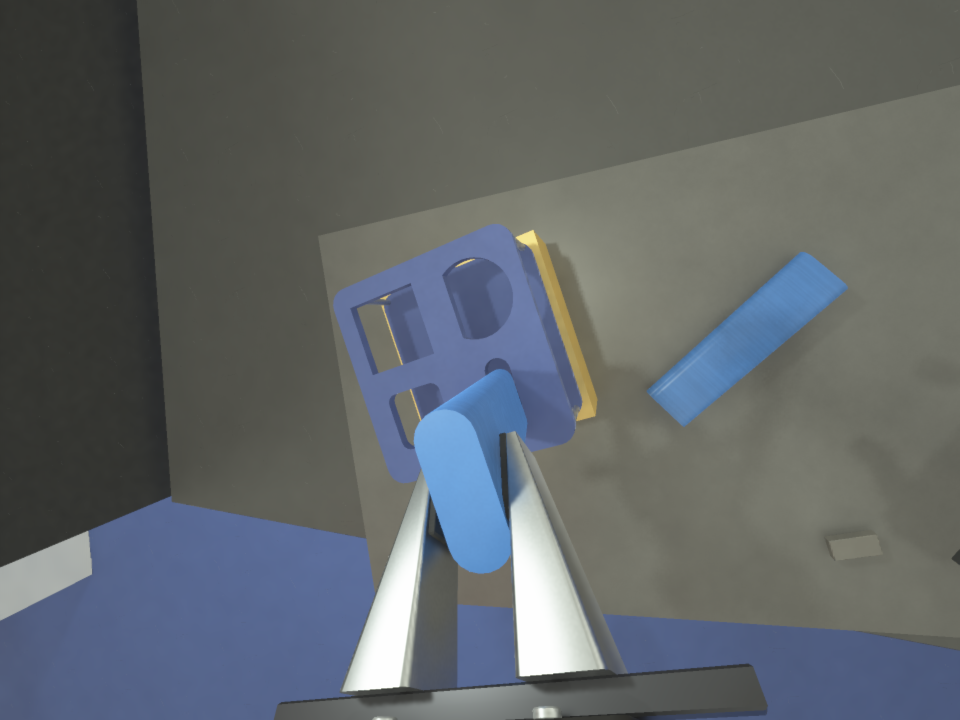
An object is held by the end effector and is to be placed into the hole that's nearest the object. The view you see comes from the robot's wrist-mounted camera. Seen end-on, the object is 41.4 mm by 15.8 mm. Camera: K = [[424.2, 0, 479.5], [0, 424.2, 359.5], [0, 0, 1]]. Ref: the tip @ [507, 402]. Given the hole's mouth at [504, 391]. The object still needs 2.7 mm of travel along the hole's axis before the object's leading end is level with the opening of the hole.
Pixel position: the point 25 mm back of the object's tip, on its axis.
[503, 409]
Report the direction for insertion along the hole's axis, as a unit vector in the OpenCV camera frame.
[0.29, -0.10, 0.95]
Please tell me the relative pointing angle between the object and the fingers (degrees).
44
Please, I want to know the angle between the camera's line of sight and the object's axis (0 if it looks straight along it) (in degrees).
9
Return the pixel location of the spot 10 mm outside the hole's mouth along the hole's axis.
[500, 394]
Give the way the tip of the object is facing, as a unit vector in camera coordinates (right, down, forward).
[0.13, -0.04, 0.99]
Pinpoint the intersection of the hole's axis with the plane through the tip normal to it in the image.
[503, 392]
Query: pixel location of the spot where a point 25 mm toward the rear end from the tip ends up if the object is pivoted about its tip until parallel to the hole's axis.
[496, 411]
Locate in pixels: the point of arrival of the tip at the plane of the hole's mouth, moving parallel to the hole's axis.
[508, 401]
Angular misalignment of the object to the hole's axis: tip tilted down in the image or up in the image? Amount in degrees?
4° down
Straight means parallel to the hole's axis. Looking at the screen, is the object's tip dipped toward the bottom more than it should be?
Yes
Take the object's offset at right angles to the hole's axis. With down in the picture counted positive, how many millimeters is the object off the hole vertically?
6.2 mm
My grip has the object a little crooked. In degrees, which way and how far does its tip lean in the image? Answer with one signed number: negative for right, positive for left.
9°
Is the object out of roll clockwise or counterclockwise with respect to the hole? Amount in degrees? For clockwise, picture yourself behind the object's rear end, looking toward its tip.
0°
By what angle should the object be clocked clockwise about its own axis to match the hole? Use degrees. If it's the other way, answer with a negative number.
0
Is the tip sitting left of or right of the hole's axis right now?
right
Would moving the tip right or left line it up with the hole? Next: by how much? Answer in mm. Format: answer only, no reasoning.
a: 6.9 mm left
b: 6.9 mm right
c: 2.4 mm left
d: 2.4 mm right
c
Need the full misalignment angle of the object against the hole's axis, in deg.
10
